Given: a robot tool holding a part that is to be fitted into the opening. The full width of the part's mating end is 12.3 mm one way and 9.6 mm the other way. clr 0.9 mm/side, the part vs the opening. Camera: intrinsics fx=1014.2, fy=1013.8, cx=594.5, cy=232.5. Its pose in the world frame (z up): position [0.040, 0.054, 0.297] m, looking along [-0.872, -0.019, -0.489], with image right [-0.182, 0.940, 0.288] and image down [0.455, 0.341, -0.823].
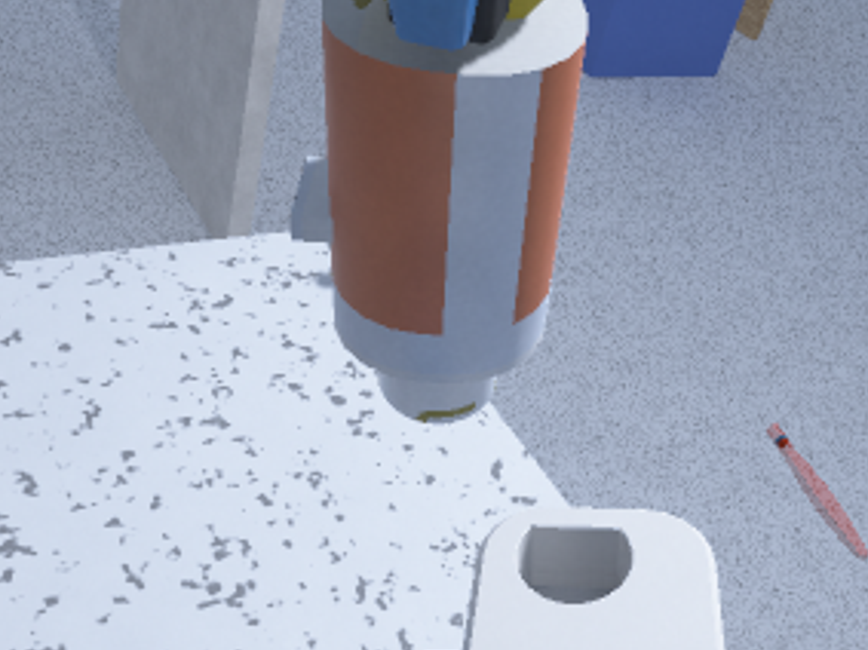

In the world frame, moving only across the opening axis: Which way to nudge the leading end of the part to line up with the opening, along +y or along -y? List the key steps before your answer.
Move right ≈ 14.5 mm, along [-0.28, 0.92, 0.27]
Move to the far side ≈ -0.1 mm, along [-0.96, -0.28, -0.02]
y: 14.5 × 0.92 + -0.1 × -0.28 = 13.4 mm
=> +y

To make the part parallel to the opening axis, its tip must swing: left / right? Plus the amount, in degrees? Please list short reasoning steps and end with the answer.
Tip at (438, 380)
30 mm back along its center line: (450, 147)
If it were straight, that would be at (417, 120)
The difference has a component of 34.8 px right
At about 11.43 px/mm, that's 34.8 / 11.43 = 3.0 mm
Its rear end leans asin(3.0 / 30) = 6° that way, so its tip points left
=> 6 degrees right

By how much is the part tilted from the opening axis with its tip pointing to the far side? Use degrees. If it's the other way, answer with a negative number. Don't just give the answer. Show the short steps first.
If it were straight, the part would be seen about 51° from end-on
It's seen about 42° from end-on
Its rear end leans 51 - 42 = 9° to the near side, so its tip points to the far side
=> 9

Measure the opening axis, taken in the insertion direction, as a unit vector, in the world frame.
[-0.06, 0.27, -0.96]

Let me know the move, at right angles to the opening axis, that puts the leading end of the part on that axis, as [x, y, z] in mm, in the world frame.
[-3.9, 13.4, 3.9]

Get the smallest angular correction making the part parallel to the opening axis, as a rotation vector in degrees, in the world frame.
[8, -7, -2]

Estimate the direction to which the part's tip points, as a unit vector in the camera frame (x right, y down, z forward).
[-0.13, 0.77, 0.63]

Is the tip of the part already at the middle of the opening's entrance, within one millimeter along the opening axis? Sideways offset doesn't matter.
No

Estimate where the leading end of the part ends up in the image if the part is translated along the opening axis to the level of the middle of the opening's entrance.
(452, 562)

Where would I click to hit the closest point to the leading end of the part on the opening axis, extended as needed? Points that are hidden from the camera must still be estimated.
(575, 374)

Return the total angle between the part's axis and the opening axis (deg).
11
